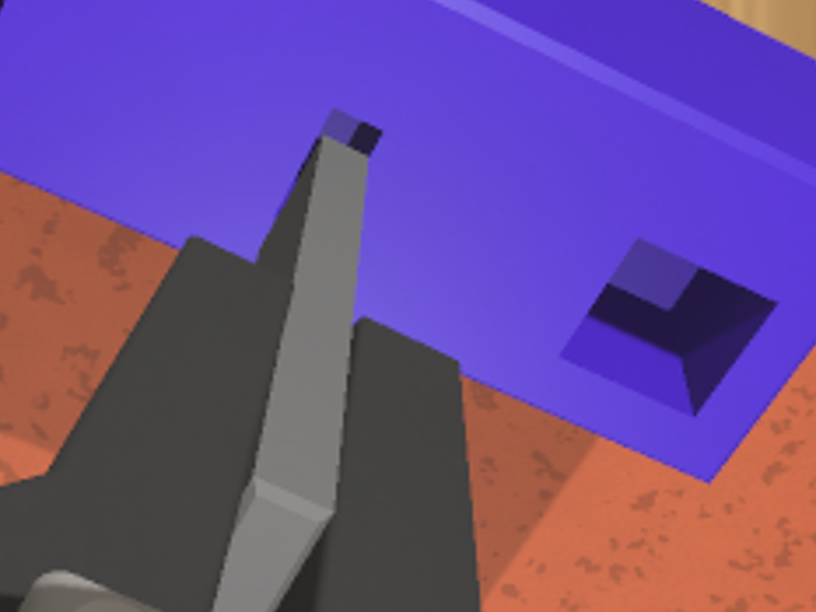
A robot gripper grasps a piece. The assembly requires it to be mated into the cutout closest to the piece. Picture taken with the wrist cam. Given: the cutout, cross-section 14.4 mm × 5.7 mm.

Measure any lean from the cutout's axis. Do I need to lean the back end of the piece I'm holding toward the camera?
No.

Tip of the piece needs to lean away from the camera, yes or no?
No

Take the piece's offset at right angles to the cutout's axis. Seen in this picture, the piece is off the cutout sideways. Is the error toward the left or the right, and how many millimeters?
Toward the left, 1 mm

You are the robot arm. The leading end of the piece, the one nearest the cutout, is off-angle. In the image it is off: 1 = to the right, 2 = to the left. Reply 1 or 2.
2

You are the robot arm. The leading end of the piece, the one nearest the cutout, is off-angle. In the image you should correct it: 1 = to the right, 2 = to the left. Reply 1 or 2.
1

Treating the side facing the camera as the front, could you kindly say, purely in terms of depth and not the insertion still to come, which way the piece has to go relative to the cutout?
Toward the front
